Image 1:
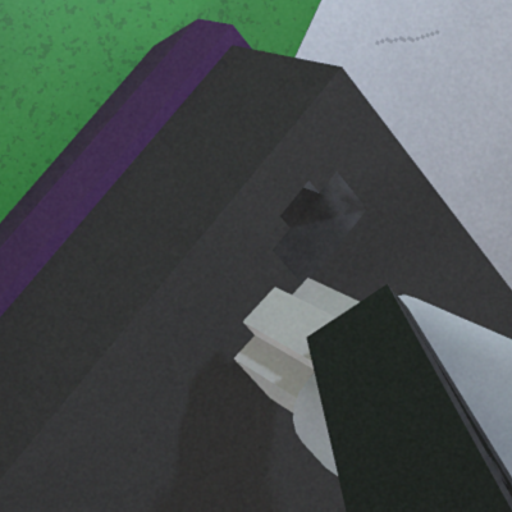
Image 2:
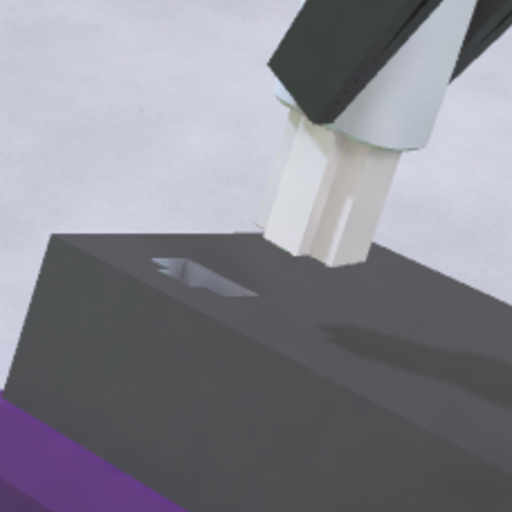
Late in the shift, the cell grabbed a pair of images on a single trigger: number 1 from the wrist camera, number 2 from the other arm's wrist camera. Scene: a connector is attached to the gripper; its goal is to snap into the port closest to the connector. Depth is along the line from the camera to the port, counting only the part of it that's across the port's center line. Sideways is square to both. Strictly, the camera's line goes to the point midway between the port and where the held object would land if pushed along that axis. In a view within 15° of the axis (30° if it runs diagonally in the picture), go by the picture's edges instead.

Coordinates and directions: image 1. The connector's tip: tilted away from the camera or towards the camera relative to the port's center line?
away
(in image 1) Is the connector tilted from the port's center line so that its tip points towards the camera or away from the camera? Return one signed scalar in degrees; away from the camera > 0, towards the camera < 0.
7
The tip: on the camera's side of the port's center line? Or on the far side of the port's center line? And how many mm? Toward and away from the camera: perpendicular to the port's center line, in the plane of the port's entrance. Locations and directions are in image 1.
7.2 mm to the camera's side
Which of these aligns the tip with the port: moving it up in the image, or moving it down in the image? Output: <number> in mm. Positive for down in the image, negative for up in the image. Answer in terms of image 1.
-12.3
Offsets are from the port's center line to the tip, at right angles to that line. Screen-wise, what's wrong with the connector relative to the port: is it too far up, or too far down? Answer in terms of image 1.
It's too far down on the screen.
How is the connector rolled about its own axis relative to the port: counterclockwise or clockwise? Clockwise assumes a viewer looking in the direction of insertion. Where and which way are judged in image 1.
clockwise
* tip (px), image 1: [287, 337]
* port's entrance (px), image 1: [320, 229]
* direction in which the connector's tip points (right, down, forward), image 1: [-0.33, -0.15, 0.93]
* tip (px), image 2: [309, 243]
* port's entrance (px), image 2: [204, 276]
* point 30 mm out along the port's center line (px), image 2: [279, 40]
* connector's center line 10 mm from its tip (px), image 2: [335, 163]
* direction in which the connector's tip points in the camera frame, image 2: [-0.31, 0.92, 0.25]
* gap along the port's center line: 9.8 mm
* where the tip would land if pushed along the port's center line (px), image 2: [282, 323]
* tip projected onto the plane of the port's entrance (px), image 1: [232, 310]
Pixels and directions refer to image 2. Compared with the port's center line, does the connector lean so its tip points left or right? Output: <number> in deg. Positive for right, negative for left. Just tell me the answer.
0
